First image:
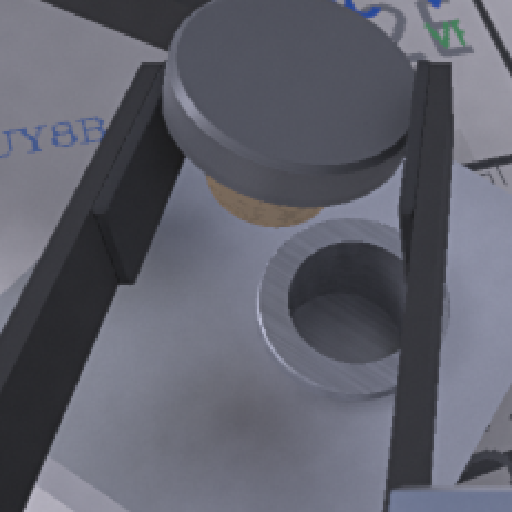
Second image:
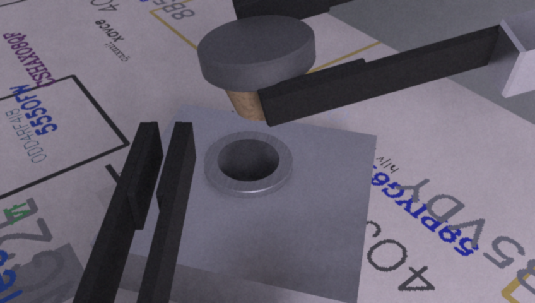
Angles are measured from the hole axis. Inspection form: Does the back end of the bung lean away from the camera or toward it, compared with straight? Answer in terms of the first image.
The back end leans 7° away from the camera.
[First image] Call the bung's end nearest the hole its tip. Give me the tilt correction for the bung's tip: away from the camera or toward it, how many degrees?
Away from the camera, 7°
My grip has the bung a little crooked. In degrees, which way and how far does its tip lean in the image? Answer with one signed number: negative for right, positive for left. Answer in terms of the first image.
6°
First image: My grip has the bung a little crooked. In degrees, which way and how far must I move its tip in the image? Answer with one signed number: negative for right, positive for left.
-6°
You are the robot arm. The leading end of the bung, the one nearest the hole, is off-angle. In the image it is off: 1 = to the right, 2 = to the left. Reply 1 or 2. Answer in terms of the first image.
2
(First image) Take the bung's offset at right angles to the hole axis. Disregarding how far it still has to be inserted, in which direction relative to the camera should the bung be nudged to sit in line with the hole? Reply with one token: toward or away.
away
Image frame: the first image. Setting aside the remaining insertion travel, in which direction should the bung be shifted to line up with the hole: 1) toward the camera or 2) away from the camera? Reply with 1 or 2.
2
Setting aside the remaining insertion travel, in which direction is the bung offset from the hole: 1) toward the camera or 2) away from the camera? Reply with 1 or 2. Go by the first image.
1
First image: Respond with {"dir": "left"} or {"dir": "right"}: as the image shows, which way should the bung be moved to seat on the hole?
{"dir": "right"}
